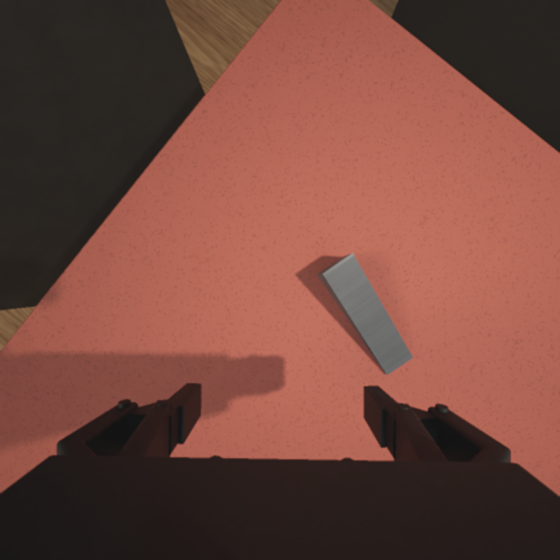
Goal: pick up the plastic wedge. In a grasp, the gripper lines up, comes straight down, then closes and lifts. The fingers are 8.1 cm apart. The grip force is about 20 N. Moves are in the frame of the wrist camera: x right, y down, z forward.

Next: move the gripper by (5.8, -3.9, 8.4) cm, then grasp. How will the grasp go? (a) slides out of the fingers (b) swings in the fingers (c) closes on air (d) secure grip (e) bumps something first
d

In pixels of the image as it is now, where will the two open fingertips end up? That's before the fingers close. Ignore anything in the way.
(303, 306) and (404, 307)

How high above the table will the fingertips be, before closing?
0.7 cm
